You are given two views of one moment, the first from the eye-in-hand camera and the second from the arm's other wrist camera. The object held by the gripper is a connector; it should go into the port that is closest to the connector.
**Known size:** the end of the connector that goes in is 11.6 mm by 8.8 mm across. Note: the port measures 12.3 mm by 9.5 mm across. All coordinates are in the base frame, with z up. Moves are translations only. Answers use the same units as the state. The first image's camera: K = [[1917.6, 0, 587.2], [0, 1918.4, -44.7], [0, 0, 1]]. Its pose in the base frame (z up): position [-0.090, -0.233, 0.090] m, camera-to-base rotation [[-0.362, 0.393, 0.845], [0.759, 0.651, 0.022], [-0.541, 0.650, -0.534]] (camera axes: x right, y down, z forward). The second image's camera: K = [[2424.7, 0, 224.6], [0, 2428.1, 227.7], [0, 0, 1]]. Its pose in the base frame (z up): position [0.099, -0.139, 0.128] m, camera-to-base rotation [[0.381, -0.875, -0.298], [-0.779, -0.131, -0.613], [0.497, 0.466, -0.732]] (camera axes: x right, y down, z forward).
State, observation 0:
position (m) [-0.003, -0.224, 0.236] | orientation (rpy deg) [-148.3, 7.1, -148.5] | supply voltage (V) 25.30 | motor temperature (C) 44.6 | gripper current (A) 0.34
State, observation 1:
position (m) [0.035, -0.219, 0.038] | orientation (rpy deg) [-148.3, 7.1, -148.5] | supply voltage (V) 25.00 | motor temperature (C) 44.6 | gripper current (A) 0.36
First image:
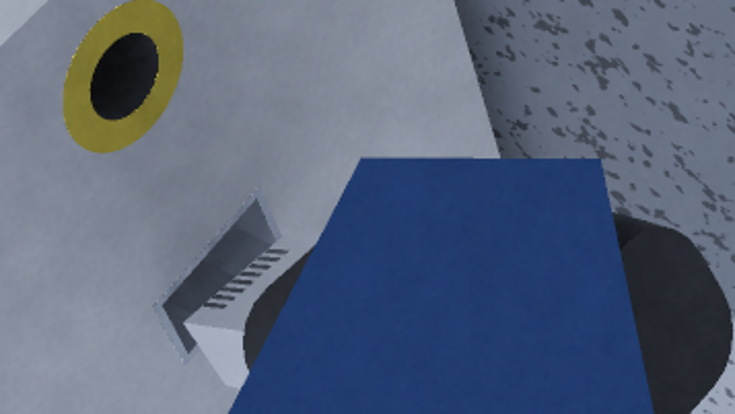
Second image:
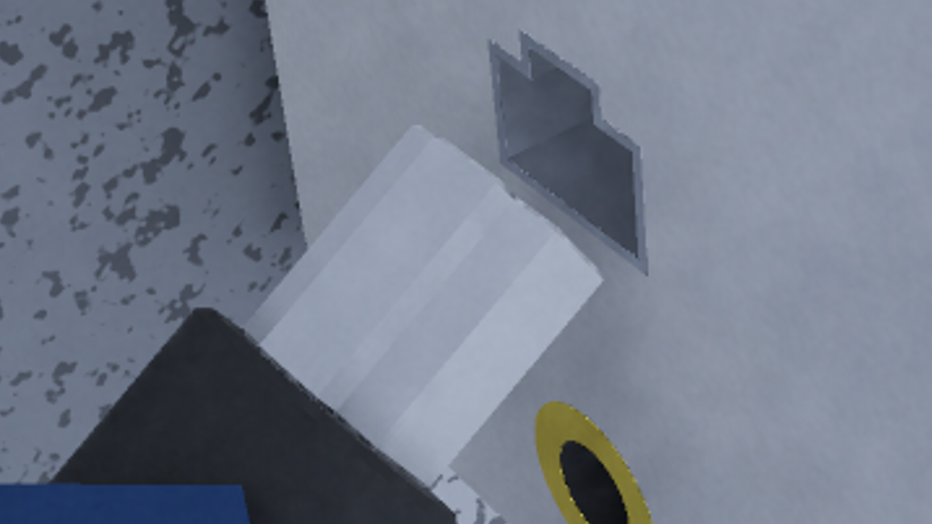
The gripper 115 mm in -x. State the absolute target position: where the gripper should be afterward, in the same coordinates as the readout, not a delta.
[-0.080, -0.219, 0.038]

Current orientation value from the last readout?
[-148.3, 7.1, -148.5]
